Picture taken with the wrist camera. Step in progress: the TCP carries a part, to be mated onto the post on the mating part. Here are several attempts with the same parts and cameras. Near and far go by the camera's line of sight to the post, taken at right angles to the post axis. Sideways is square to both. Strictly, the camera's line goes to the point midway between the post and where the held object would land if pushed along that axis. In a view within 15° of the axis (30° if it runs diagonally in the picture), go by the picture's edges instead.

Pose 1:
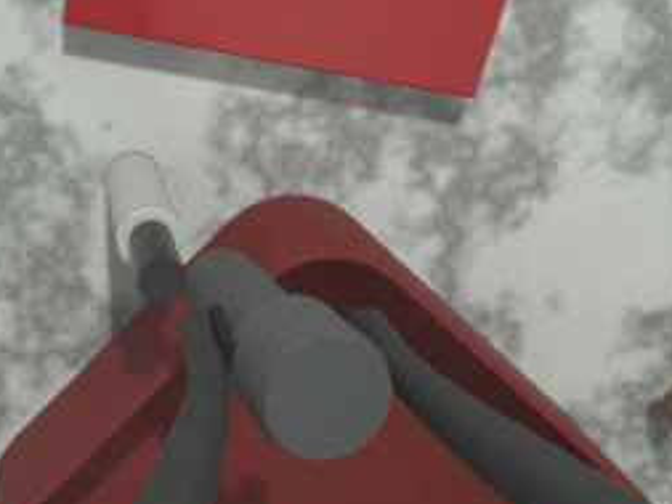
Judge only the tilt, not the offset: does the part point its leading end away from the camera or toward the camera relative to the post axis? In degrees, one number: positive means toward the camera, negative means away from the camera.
-3

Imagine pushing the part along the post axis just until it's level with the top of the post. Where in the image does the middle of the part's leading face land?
(218, 278)

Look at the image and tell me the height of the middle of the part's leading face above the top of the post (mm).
2.2

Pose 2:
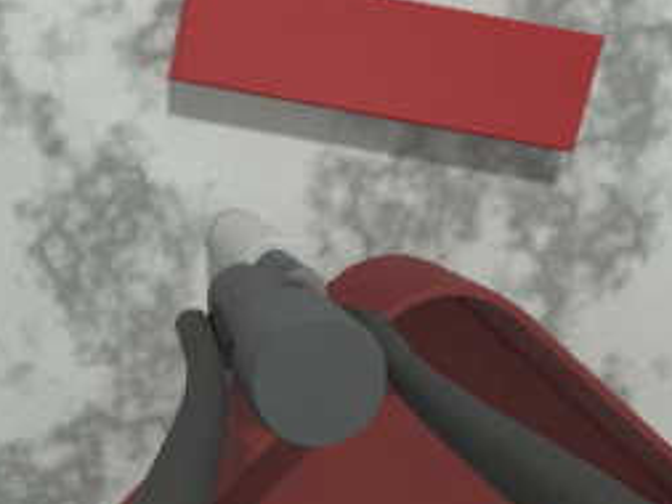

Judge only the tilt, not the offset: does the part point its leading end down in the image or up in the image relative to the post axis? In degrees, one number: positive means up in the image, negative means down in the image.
0

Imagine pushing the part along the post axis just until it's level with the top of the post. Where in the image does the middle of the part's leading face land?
(242, 297)

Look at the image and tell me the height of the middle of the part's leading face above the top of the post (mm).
0.2

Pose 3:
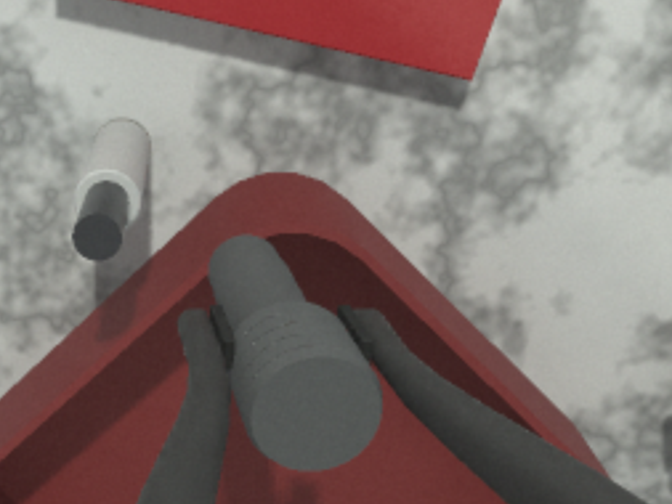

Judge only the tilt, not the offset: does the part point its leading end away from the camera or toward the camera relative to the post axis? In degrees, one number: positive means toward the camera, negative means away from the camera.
0

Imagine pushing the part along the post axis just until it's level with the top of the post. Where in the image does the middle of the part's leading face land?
(243, 265)

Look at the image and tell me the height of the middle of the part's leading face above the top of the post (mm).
1.4

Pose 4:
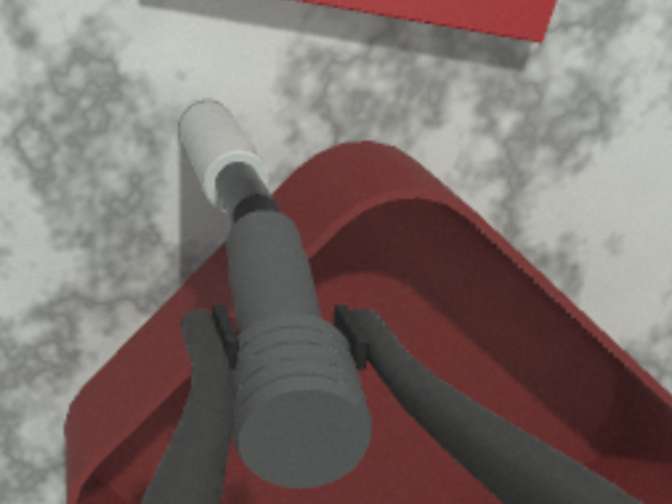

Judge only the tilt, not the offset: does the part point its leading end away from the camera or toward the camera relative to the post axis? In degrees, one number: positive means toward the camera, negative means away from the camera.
5

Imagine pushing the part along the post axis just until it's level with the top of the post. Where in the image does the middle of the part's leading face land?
(249, 217)

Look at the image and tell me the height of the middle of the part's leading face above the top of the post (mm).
15.1

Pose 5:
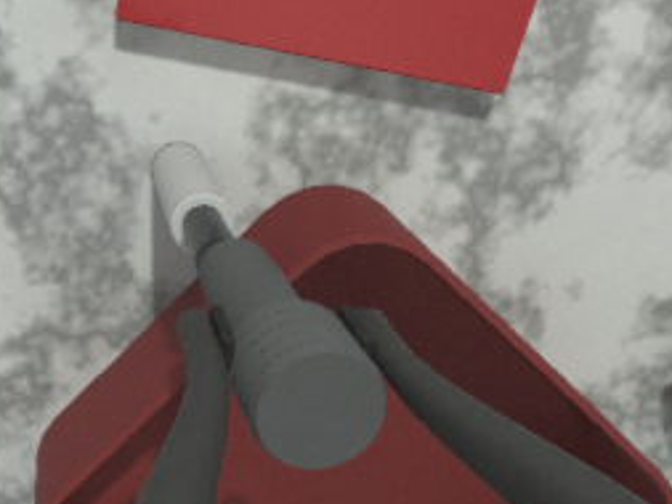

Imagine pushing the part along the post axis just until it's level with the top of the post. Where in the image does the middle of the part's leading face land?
(220, 242)

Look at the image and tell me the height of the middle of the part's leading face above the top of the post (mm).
17.9

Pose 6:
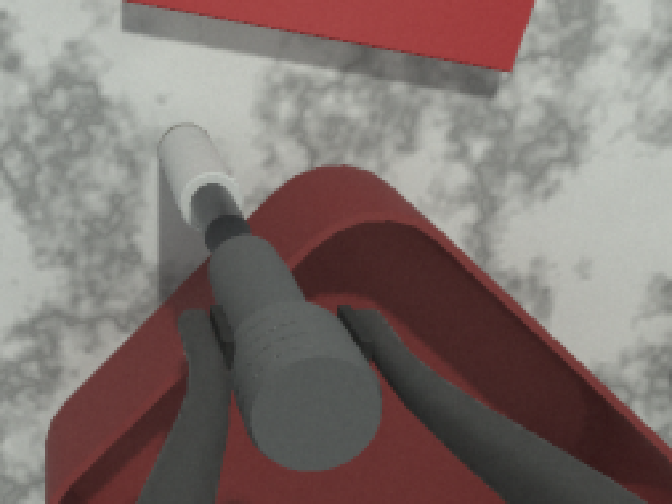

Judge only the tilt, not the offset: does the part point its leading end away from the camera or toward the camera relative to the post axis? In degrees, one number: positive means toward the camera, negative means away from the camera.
0

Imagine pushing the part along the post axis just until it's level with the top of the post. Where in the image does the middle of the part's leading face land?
(227, 236)

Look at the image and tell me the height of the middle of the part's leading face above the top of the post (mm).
20.0

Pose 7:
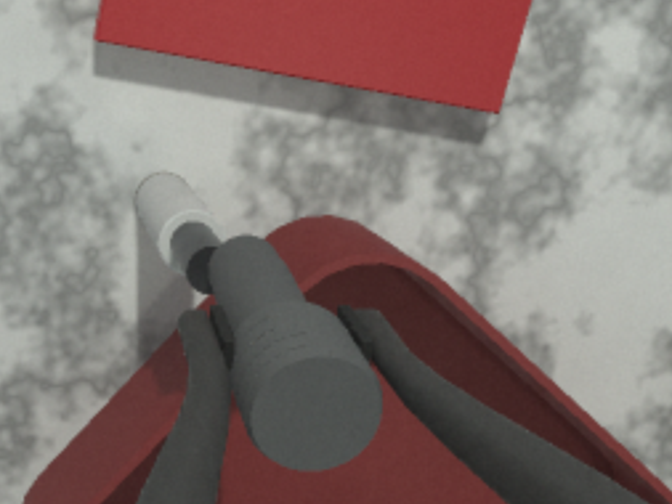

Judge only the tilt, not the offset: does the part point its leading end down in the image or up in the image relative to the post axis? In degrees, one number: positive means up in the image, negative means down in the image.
6

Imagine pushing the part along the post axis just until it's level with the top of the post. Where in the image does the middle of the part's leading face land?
(242, 267)

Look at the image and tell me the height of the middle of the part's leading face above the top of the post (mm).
0.9

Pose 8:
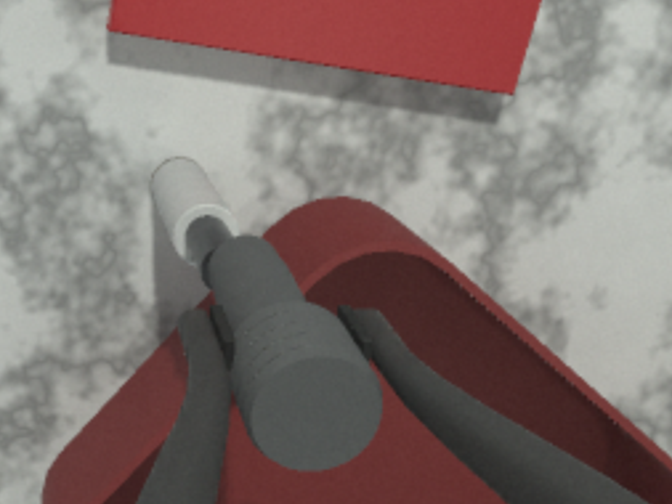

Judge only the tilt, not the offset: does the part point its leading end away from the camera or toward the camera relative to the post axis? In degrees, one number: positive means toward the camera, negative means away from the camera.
2

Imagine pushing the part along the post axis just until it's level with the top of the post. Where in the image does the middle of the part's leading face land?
(238, 260)

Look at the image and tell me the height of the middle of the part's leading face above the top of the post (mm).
5.5
